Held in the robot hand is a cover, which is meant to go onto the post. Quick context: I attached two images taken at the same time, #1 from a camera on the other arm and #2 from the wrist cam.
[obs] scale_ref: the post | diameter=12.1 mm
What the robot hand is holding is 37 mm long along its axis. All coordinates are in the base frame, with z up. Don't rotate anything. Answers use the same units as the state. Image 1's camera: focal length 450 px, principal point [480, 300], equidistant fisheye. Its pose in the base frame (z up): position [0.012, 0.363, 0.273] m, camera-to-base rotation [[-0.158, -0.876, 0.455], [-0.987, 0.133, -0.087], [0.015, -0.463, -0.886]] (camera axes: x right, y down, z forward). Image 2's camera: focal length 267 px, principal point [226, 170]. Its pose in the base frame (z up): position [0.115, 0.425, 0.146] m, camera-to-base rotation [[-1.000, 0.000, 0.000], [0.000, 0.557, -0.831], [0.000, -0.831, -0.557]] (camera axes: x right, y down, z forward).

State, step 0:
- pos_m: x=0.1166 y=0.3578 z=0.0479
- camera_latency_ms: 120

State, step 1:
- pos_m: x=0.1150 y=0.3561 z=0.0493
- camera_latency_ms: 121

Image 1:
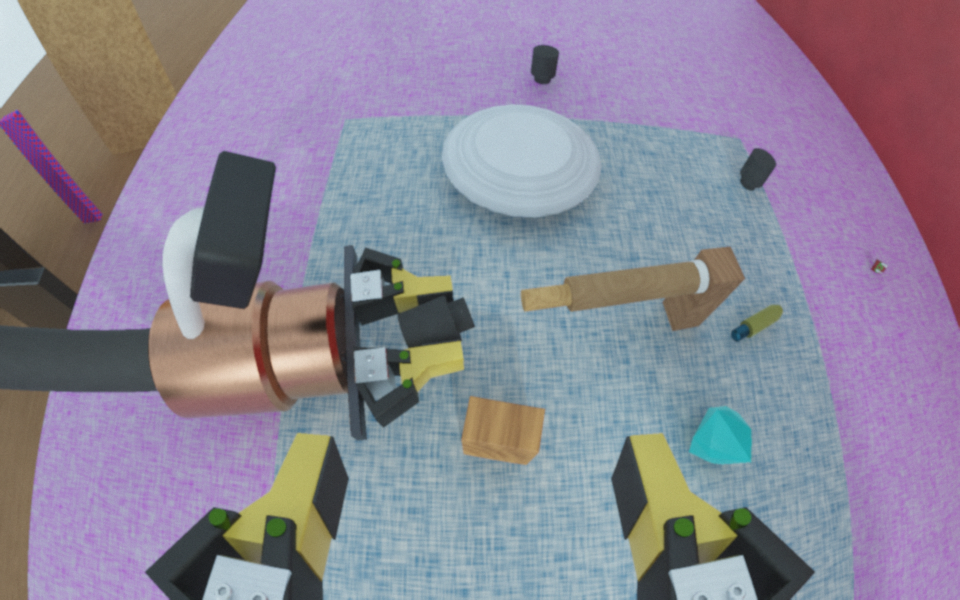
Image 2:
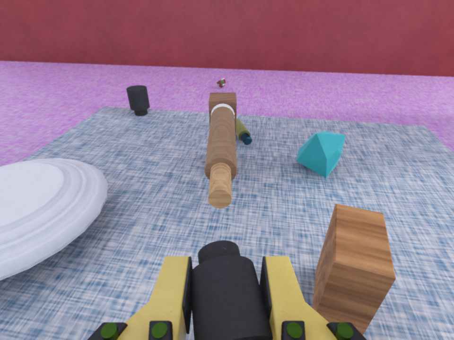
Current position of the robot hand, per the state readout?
x=0.1150 y=0.3561 z=0.0493
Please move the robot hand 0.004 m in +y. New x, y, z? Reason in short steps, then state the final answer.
Now at x=0.1150 y=0.3561 z=0.0493
Move by x=0.0000 y=0.0040 z=0.0000
x: 0.1150 + 0.0000 = 0.1150
y: 0.3561 + 0.0040 = 0.3601
z: 0.0493 + 0.0000 = 0.0493
So: x=0.1150 y=0.3601 z=0.0493
